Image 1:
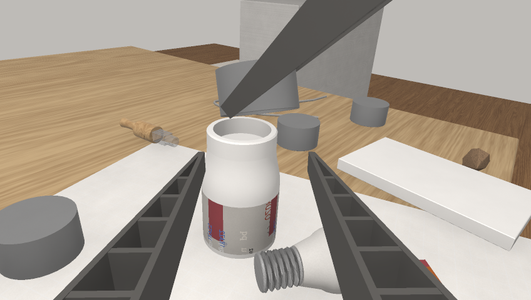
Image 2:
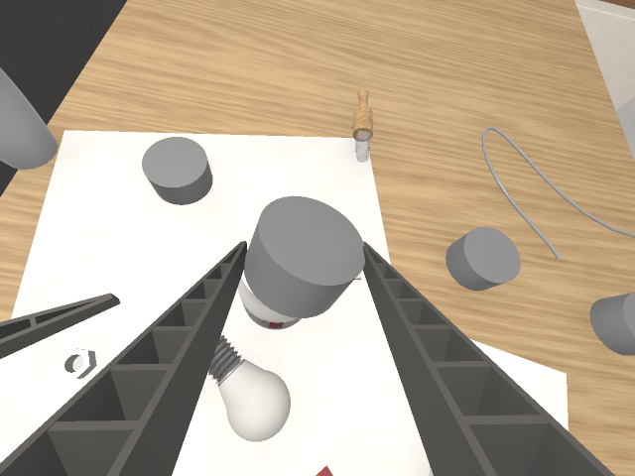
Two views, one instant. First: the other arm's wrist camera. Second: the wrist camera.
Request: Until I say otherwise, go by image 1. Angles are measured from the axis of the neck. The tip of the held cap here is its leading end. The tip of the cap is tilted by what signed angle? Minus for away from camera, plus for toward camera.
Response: +22°
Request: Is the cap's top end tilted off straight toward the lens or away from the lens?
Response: Away from the lens, 22 degrees.
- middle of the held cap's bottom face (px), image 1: (260, 112)
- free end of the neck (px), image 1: (242, 128)
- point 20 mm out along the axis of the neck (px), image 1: (243, 101)
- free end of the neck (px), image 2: (281, 261)
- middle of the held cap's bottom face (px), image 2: (293, 272)
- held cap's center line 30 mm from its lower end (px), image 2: (313, 237)
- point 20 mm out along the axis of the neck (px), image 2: (283, 249)
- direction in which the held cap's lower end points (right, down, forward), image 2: [-0.37, 0.63, 0.68]
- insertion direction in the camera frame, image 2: [-0.13, 0.38, 0.91]
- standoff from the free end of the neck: 1.26 cm
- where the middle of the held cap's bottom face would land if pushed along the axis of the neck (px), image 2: (292, 278)
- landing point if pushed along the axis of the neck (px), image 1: (259, 129)
